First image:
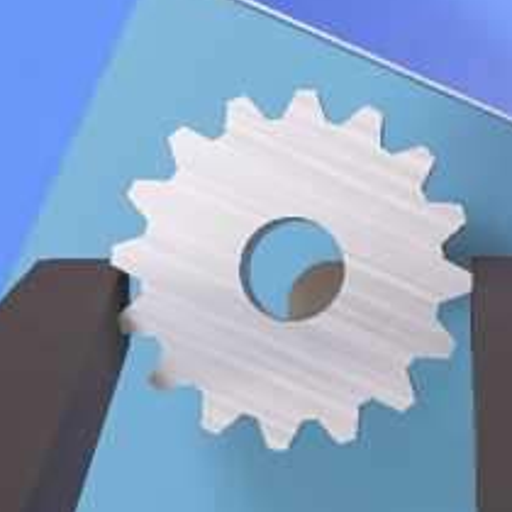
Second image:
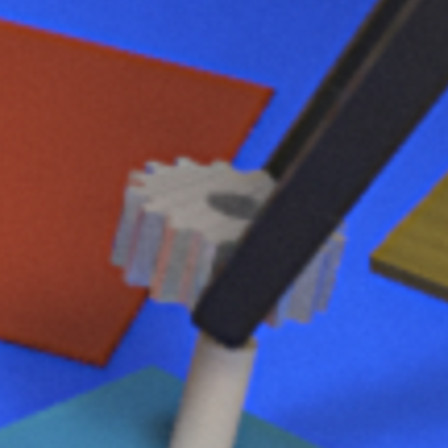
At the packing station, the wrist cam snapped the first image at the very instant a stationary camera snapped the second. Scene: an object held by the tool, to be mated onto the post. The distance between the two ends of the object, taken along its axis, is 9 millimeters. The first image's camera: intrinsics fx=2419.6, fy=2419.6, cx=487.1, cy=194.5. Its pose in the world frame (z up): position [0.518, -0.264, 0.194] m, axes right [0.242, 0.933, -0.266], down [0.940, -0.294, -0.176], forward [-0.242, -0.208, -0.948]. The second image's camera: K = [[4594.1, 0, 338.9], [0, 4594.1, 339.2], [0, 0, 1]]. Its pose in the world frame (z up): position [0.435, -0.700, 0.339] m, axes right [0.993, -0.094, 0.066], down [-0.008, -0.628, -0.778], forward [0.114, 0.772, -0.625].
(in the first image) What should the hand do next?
Shift the object 2.0 mm right and 2.4 mm toward the bottom of the picture. Then push it straight on.
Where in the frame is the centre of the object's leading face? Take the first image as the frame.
[299, 271]
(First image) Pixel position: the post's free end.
[332, 306]
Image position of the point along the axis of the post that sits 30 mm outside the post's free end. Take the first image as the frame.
[310, 303]
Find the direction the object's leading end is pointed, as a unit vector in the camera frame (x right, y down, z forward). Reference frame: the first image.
[-0.02, 0.05, 1.00]
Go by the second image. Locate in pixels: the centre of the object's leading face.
[219, 278]
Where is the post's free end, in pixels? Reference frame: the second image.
[228, 337]
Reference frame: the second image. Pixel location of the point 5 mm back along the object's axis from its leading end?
[230, 236]
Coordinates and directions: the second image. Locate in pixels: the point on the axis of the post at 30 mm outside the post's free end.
[292, 85]
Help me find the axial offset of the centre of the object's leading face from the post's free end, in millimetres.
7.3 mm
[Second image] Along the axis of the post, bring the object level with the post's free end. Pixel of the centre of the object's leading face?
[204, 338]
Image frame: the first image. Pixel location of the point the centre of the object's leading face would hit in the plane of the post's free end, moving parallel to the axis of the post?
[305, 273]
